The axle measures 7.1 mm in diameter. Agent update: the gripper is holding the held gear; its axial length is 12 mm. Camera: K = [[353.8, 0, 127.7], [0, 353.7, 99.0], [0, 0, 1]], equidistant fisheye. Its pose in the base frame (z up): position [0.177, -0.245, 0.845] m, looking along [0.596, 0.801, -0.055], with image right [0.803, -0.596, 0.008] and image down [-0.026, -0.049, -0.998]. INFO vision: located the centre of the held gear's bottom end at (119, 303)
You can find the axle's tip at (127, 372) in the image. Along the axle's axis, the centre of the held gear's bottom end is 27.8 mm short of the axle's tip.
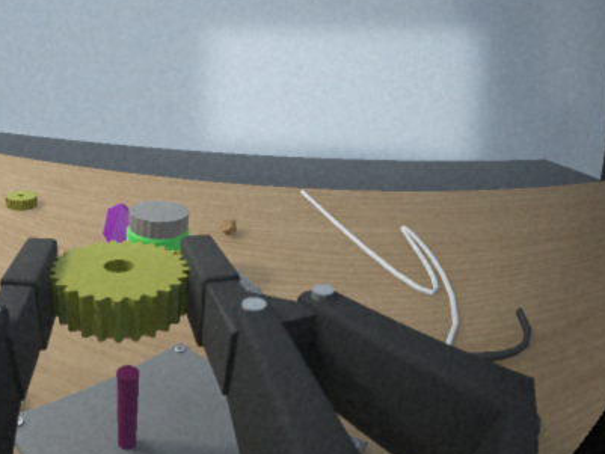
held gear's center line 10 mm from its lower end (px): (118, 272)
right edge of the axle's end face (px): (139, 372)
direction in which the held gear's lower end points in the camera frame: [0.02, 1.00, -0.02]
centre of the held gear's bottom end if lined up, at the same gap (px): (128, 306)

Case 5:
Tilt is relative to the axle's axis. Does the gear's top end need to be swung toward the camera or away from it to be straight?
The top end needs to be swung toward the camera.

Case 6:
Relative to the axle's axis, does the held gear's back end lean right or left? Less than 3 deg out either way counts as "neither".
neither

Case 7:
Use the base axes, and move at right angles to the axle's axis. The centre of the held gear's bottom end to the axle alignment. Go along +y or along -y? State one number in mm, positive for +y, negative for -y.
-3
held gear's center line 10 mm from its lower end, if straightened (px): (119, 274)

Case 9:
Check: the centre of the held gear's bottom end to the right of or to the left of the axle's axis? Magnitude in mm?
left, 2 mm

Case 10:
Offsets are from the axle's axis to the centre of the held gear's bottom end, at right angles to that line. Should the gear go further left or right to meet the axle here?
right

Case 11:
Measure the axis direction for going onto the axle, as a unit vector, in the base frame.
[0.00, 0.00, -1.00]

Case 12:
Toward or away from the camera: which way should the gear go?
Toward the camera

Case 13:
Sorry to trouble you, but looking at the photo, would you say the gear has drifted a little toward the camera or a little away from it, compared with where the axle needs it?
away

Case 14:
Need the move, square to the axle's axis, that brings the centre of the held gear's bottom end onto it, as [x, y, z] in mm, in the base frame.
[1.0, -2.8, 0.0]
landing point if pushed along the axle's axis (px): (120, 368)

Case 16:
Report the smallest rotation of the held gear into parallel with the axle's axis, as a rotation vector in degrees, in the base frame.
[4, -1, 0]
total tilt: 4 deg
